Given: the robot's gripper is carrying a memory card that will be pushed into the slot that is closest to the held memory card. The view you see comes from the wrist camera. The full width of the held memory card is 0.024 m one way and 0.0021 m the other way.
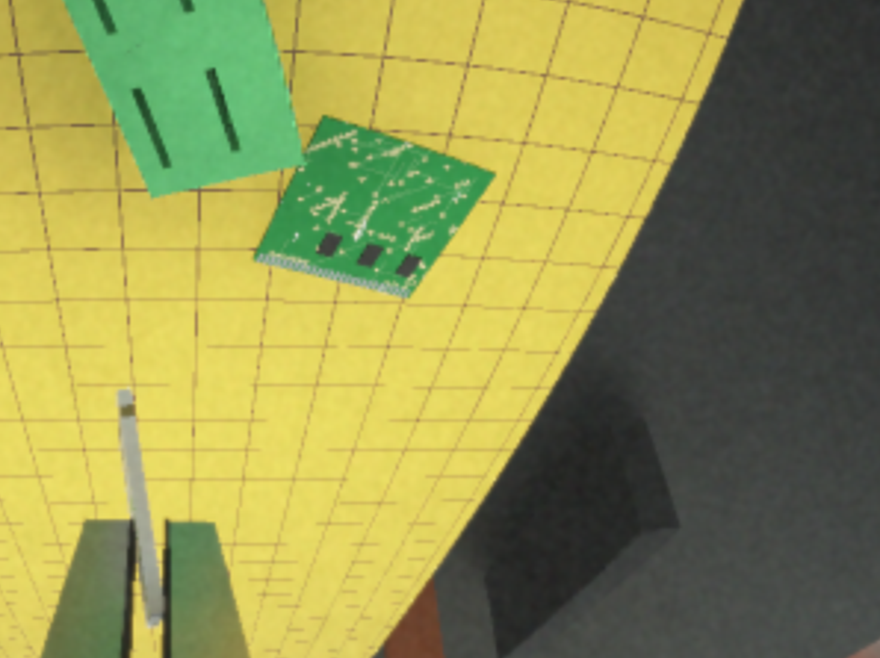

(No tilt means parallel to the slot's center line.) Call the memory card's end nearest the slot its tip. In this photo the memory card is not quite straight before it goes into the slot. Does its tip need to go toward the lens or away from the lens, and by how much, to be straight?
Away from the lens, 15°
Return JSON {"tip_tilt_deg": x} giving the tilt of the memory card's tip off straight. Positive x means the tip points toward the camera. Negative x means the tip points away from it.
{"tip_tilt_deg": 15}
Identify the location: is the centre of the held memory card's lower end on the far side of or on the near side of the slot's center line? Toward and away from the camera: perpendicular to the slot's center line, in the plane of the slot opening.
Near side
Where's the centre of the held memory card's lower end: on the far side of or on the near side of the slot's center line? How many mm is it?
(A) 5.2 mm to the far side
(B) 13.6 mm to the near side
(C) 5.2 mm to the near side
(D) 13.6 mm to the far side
C
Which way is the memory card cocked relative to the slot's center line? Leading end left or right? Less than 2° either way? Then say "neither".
Left
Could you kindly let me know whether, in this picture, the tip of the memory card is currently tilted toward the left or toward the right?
The tip is tilted toward the left.
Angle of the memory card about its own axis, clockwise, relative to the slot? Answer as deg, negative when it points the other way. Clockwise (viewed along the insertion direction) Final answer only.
19
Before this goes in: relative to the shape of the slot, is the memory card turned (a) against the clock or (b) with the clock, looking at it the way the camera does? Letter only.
b
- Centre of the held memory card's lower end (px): [124, 416]
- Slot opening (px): [152, 129]
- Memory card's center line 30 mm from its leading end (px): [153, 608]
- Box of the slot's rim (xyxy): [130, 86, 172, 169]
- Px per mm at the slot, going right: 4.3
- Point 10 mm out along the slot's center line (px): [151, 153]
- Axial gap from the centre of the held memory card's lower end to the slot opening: 86.4 mm
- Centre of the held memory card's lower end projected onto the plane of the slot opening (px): [142, 110]
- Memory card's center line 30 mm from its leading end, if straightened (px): [115, 597]
